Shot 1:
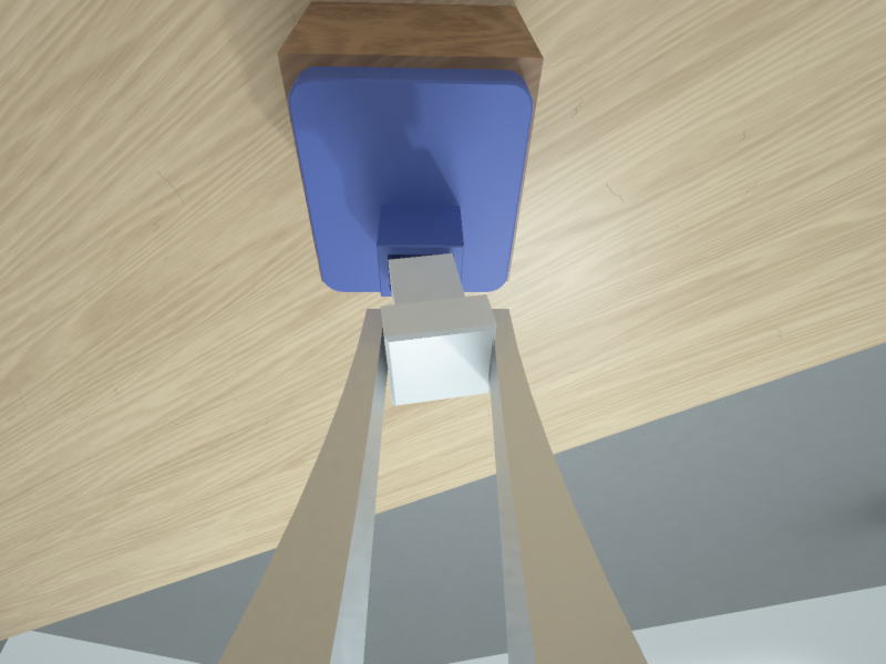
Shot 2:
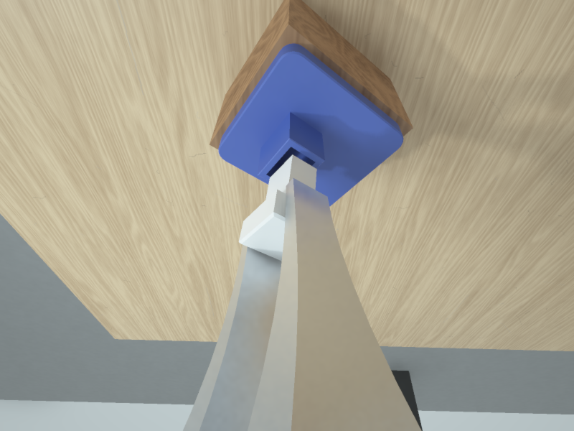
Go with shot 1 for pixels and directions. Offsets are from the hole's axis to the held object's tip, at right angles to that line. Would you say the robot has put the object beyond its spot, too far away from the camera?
No
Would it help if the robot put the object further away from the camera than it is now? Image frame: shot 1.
Yes
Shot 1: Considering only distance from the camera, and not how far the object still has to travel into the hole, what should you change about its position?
Move it farther from the camera
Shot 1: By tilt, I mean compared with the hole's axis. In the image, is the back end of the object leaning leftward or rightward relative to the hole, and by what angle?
Rightward, 8°
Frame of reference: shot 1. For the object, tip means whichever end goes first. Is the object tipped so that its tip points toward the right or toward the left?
Its tip points toward the left.
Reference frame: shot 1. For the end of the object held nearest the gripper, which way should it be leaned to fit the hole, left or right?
left
